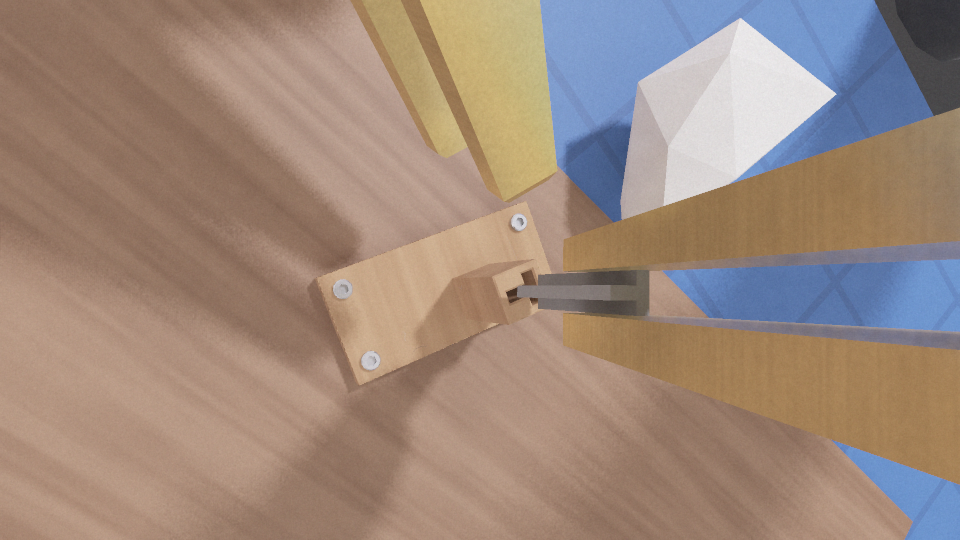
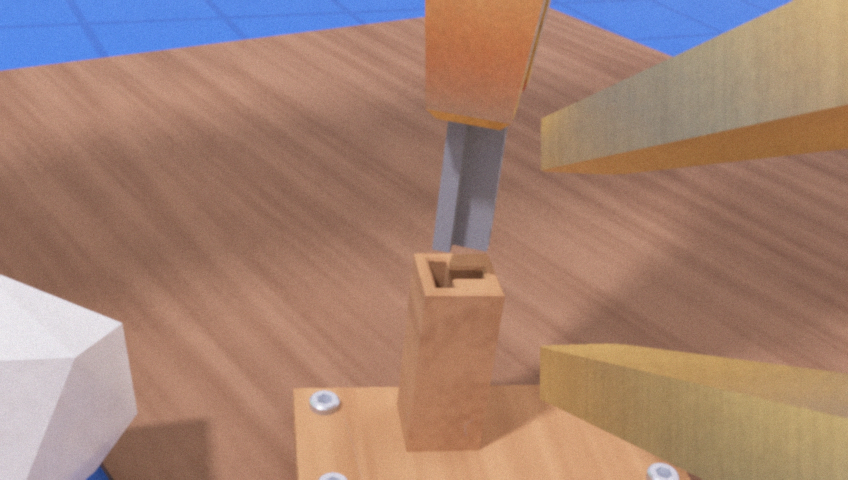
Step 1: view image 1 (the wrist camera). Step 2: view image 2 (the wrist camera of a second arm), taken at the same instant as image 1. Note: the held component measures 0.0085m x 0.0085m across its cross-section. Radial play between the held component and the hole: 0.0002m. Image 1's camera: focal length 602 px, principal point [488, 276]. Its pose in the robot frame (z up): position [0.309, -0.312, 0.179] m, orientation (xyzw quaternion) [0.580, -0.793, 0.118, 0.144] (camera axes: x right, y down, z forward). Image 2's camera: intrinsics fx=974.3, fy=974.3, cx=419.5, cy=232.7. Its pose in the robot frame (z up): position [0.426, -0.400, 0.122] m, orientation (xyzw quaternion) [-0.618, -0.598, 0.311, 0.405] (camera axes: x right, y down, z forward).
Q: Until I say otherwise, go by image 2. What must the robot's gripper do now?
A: Turn the held component 22 degrees counterclockwise, as seen from its back end. Then guide it straight in.

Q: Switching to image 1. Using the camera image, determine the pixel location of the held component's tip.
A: [532, 291]

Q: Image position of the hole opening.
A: [523, 291]

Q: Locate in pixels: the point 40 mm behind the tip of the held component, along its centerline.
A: [626, 292]

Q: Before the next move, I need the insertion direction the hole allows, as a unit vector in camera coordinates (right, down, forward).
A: [-0.36, 0.02, 0.93]

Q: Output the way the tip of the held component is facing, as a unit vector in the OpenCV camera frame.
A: [-0.36, 0.02, 0.93]

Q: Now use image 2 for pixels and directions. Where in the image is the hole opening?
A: [458, 272]

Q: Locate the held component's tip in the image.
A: [462, 242]

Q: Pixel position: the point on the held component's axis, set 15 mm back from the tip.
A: [474, 159]

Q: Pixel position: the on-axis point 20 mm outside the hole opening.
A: [473, 163]

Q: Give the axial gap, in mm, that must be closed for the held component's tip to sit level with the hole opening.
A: 5.8 mm

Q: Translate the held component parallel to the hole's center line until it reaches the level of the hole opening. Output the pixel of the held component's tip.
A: [458, 272]

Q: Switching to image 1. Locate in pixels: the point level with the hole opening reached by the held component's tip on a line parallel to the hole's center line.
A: [523, 291]
